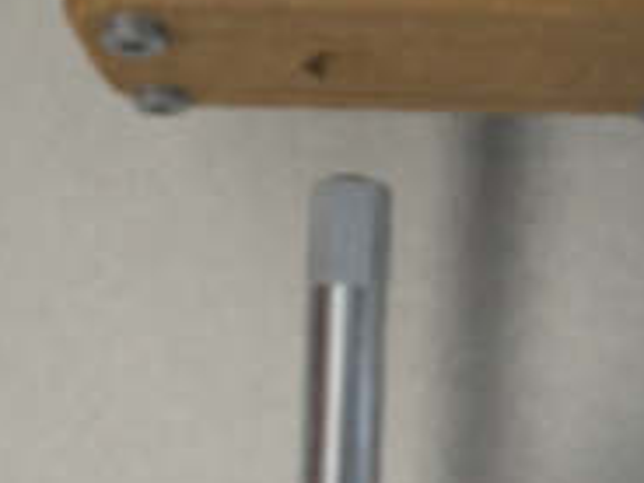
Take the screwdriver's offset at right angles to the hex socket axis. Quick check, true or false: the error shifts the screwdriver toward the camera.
False
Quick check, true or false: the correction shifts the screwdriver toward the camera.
True
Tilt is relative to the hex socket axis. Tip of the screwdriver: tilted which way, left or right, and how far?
3° to the right
